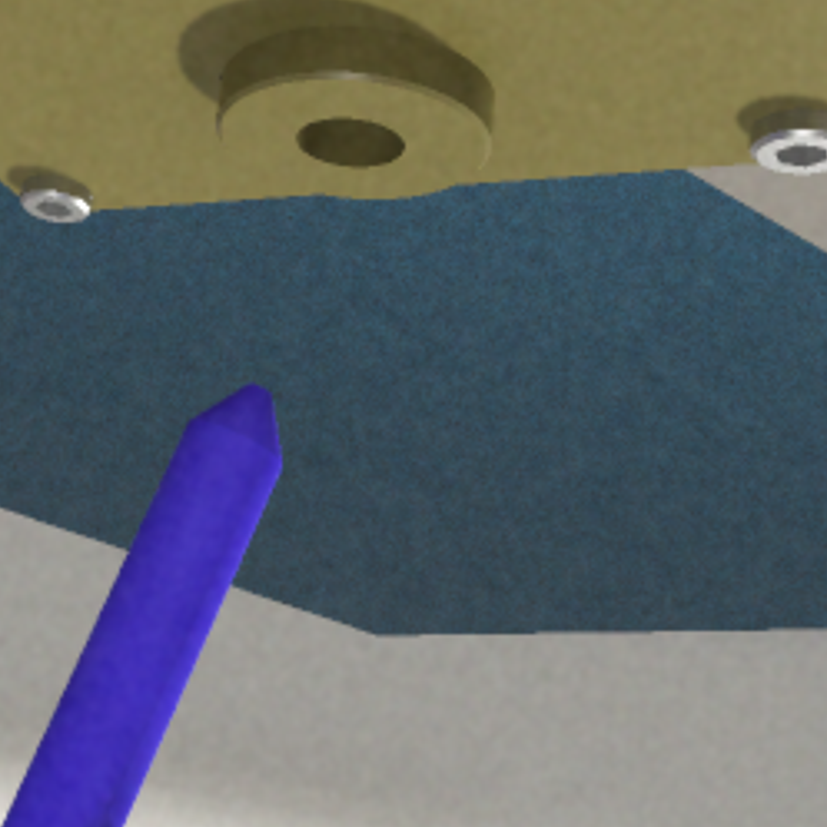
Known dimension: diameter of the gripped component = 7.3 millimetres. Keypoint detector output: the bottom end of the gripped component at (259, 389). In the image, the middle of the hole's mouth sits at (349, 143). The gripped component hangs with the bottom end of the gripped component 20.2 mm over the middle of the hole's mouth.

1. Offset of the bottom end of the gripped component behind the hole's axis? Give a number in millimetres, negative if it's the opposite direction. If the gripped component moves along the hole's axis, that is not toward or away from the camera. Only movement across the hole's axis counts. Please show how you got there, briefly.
Tip at (259, 389), hole at (349, 143)
Gap along the axis ≈ 20.2 mm
Pushed straight in, it lands at (291, 141)
Its miss has a component of 3.9 px away from the viewer
Scale that way ≈ 5.88 px/mm
Offset = 3.9 / 5.88 = 0.7 mm
Answer: 0.7
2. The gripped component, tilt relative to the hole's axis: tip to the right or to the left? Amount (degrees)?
right, 16°
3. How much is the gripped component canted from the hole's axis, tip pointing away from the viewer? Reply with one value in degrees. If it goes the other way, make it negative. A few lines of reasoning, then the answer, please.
If it were straight, the gripped component would be seen about 72° from end-on
It's seen about 76° from end-on
Its back end leans 76 - 72 = 4° away from the viewer, so its tip points toward the viewer
Answer: -4
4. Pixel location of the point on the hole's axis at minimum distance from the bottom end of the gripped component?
(322, 395)
